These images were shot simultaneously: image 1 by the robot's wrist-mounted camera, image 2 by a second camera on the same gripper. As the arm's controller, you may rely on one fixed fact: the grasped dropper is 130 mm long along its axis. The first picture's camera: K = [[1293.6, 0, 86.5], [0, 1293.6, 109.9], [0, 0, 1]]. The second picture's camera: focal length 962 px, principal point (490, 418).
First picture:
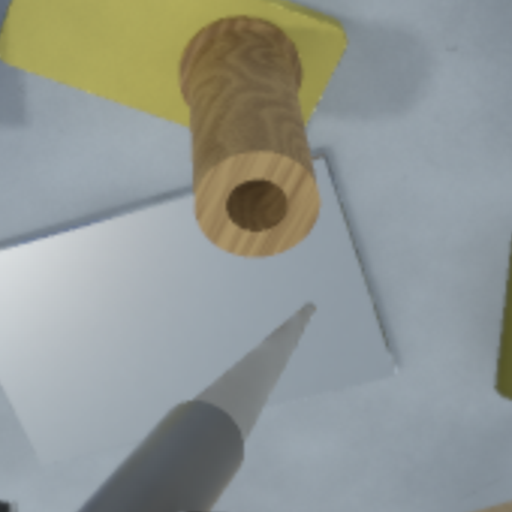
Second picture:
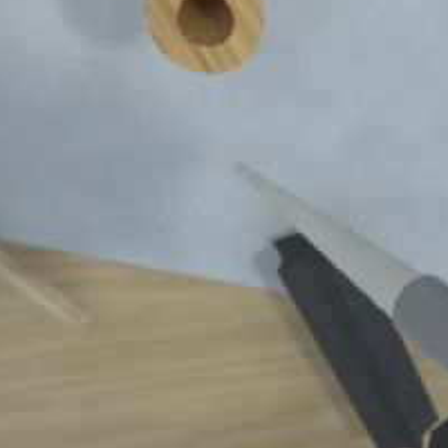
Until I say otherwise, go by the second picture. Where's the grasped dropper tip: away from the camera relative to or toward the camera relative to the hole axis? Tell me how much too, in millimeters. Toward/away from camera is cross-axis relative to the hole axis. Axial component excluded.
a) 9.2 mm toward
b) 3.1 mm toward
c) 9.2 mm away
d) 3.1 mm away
c
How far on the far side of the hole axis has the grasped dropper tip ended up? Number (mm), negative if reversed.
+9.2
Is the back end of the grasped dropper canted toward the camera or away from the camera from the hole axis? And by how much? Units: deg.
Toward, 3°
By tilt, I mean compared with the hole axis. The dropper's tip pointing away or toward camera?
away
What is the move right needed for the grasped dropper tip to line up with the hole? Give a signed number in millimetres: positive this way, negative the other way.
-2.6
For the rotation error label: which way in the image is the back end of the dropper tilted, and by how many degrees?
Right, 27°
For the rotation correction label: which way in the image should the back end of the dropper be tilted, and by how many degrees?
Left, 27°
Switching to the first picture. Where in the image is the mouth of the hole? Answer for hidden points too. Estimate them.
(256, 205)
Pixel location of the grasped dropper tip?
(310, 307)
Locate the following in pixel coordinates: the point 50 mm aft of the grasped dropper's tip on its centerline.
(210, 432)
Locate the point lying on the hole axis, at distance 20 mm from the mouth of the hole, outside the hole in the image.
(265, 267)
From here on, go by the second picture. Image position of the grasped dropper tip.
(238, 167)
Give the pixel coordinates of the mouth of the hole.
(206, 19)
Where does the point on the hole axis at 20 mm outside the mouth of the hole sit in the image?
(211, 64)
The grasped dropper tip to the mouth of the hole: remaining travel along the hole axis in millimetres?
42.4 mm
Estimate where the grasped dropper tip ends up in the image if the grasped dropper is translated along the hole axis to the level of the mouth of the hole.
(224, 62)
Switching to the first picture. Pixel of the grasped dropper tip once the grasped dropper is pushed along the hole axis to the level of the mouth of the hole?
(285, 167)
